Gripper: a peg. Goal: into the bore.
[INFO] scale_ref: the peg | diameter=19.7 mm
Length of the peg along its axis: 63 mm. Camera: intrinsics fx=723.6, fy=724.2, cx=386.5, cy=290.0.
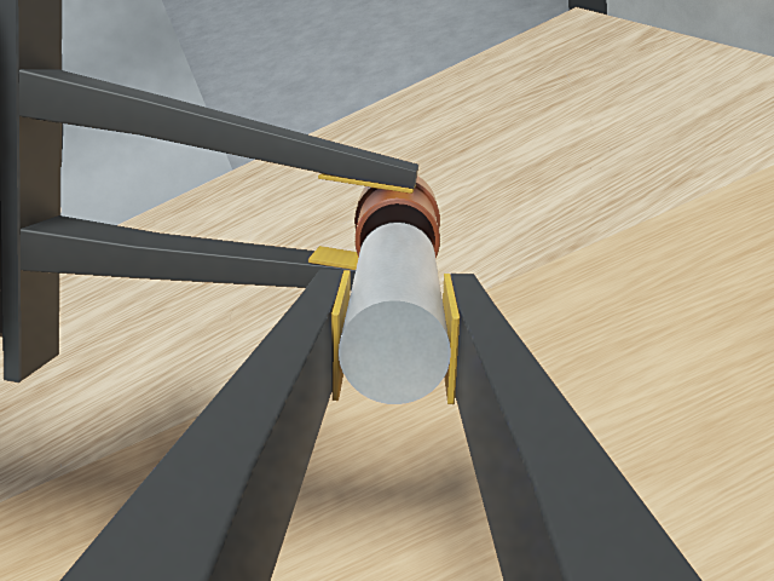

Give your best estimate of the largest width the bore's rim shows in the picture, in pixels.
76 px

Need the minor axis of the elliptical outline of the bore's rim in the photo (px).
73 px

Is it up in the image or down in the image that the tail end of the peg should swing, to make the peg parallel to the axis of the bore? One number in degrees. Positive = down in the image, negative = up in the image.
0

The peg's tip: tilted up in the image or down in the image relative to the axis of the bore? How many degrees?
0°

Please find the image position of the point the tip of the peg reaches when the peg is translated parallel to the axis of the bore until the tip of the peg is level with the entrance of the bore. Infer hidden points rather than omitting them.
[397, 249]

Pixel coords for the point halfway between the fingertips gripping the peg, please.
[395, 309]

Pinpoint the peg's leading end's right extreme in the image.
[435, 260]

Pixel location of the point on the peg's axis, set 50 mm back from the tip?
[395, 328]

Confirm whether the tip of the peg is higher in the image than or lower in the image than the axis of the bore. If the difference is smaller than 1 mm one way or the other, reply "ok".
Lower

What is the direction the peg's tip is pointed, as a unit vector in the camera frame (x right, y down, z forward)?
[0.02, -0.30, 0.95]

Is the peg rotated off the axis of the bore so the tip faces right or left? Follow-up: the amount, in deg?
Right, 1°

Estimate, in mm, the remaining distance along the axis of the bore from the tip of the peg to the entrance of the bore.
Unclear from nearly end-on: about 0 to 21 mm. A look from the side would settle it.

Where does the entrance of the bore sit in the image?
[397, 241]

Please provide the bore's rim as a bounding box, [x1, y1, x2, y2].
[359, 203, 435, 277]

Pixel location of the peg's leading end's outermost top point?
[397, 222]

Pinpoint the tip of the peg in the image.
[397, 260]

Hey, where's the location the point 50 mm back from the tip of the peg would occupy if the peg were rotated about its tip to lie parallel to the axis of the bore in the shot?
[397, 326]
